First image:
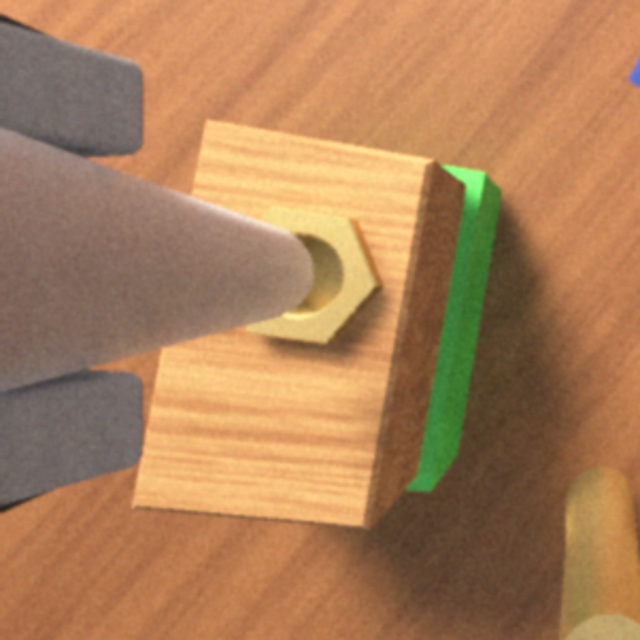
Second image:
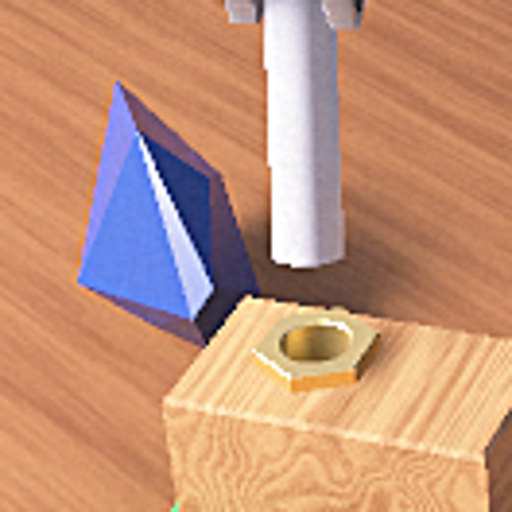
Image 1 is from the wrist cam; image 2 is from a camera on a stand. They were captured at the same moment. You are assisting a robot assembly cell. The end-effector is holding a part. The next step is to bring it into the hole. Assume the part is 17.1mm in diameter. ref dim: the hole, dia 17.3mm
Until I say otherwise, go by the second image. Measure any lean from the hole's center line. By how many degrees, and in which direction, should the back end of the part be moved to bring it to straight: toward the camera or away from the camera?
15°, toward the camera
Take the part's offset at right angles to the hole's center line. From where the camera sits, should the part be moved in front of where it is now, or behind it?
in front
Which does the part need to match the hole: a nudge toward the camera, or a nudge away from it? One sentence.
It needs a nudge toward the camera.
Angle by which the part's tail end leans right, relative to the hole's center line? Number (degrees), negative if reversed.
5
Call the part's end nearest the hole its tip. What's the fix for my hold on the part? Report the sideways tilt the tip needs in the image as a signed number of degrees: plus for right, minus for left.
5°
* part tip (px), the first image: [258, 272]
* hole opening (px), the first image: [298, 275]
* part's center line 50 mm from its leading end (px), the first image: [135, 267]
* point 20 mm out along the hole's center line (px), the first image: [244, 275]
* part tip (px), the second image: [309, 254]
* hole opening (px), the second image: [316, 341]
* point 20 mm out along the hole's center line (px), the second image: [307, 274]
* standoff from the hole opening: 23 mm
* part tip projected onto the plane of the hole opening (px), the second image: [318, 332]
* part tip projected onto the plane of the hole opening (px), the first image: [317, 273]
